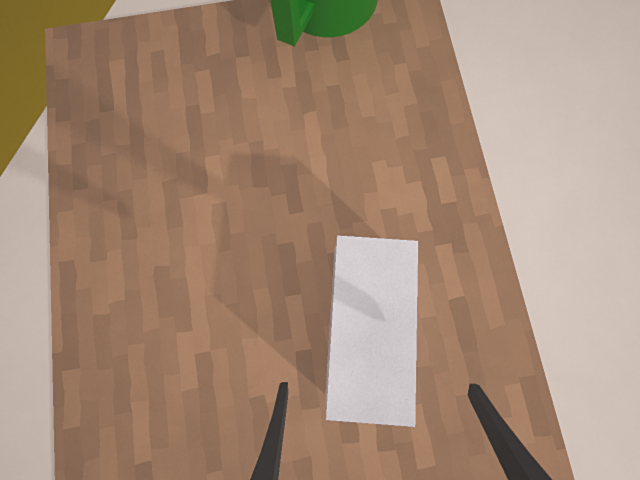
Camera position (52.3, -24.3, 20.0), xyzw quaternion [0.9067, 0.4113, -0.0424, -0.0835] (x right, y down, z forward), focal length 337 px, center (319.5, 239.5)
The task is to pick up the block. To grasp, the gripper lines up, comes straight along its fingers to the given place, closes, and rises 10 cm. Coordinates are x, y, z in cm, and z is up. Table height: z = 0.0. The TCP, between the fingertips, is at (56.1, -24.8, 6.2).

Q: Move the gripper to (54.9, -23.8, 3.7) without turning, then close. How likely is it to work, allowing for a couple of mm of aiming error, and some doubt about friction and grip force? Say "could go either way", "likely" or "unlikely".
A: likely

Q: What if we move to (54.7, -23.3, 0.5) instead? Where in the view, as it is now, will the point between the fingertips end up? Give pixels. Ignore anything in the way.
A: (363, 324)

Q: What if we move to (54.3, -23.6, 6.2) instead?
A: (369, 330)

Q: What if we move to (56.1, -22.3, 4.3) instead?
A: (411, 340)

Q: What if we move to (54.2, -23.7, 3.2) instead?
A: (356, 325)
